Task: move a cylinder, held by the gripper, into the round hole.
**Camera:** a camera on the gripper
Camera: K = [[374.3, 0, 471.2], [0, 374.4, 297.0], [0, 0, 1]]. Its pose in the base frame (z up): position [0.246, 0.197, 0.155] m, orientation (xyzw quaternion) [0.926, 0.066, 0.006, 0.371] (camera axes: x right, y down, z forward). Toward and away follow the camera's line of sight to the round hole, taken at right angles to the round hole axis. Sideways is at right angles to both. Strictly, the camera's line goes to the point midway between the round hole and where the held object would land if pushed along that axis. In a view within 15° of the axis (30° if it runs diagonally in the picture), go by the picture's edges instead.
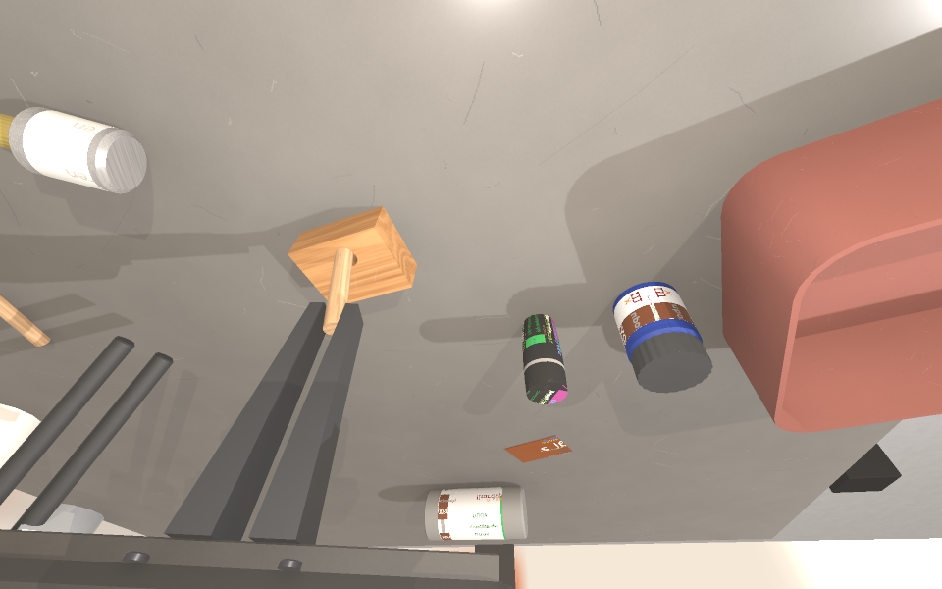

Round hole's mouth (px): (346,258)
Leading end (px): (344,254)
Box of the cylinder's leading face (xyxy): [335, 247, 353, 261]
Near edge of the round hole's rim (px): (349,251)
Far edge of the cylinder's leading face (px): (341,260)
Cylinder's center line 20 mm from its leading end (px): (339,285)
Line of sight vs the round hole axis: 42.4 deg
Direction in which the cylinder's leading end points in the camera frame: [-0.13, -0.73, 0.67]
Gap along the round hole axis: 0.9 mm
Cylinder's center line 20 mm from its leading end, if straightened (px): (330,283)
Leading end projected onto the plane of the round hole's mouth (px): (344,253)
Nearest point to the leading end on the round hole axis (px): (345,259)

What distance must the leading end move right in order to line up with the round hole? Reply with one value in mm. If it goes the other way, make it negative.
+1.6

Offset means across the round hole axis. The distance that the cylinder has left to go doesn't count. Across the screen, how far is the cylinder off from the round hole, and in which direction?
1.6 mm to the left

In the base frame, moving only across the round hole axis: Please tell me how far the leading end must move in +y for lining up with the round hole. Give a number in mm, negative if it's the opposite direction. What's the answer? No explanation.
-3.1

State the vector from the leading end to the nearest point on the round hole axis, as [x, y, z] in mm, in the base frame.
[0.4, -3.1, 0.0]

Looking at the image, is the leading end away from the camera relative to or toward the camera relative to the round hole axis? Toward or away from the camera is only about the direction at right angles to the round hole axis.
Toward

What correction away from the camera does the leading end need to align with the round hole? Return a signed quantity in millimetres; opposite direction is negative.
+2.6

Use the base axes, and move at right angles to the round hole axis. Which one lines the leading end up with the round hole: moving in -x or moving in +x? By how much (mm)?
0.4 mm +x

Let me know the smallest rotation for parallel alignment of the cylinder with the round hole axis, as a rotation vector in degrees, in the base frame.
[-3, -10, 0]

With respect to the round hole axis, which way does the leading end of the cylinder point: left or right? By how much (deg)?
10.5 deg left

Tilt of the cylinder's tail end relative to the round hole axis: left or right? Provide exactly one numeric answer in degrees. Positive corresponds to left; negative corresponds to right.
-10.5

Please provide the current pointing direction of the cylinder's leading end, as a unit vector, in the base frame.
[-0.18, 0.05, -0.98]
